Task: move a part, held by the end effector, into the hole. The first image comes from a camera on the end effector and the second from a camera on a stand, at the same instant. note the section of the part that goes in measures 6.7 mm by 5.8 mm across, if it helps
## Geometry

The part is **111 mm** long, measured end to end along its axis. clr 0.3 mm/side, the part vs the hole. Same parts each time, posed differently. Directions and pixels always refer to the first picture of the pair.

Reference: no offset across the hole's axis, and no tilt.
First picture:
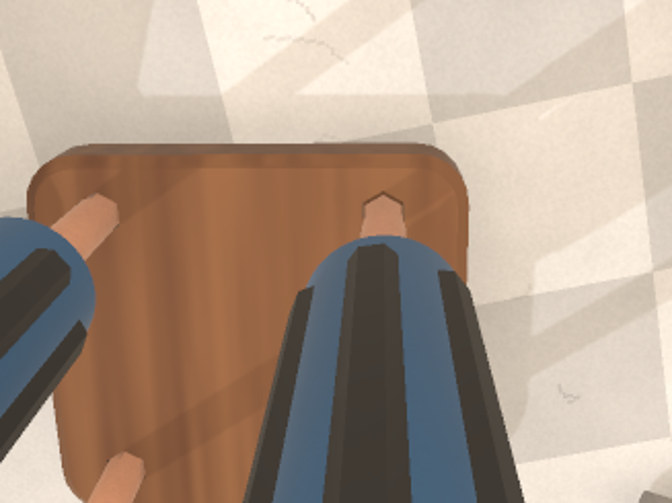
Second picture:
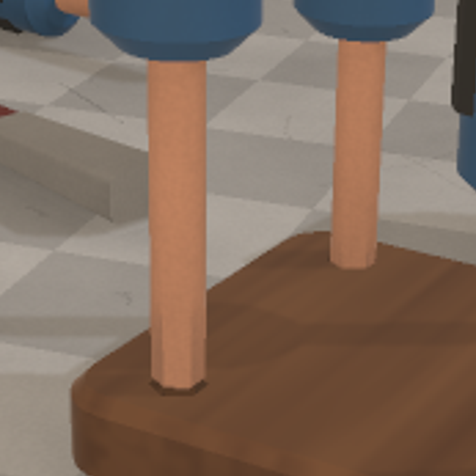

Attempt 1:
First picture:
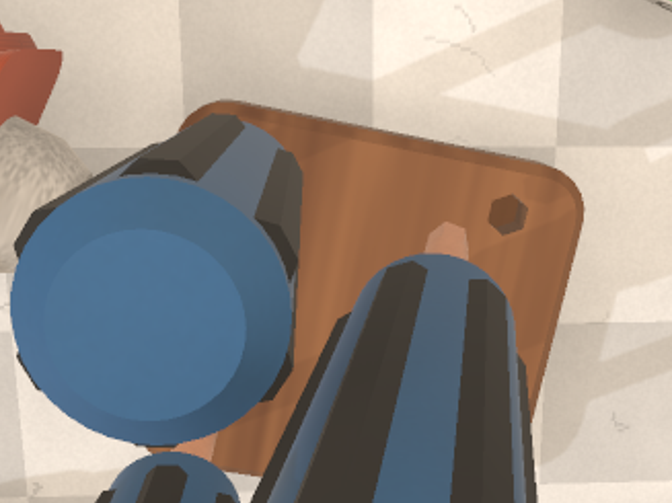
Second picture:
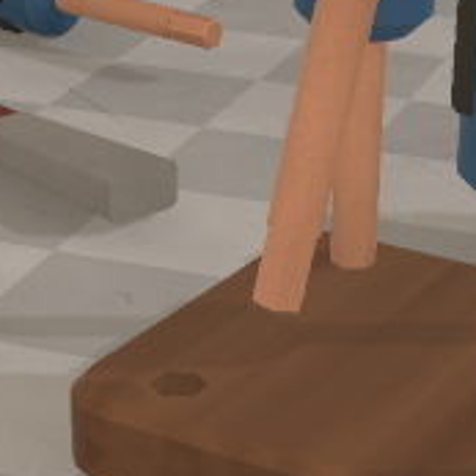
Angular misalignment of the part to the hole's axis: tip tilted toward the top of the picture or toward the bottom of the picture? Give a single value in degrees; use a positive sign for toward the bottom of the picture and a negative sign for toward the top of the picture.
-3
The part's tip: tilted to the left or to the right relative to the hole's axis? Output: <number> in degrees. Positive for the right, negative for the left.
10

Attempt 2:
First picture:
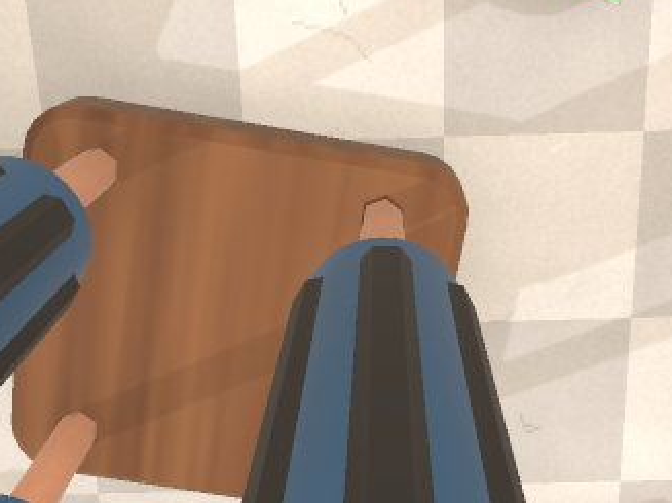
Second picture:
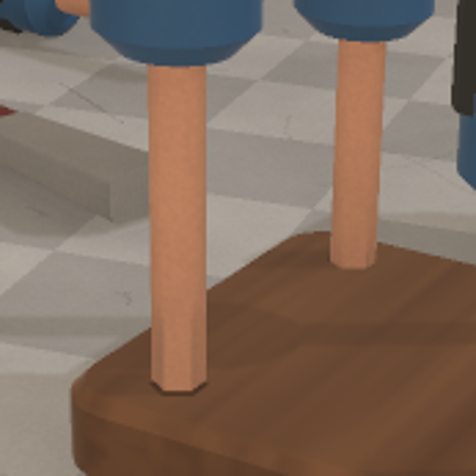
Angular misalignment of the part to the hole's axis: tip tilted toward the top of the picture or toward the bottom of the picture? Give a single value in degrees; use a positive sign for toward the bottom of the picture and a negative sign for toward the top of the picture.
0
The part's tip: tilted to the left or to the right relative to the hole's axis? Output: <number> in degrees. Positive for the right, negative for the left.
0
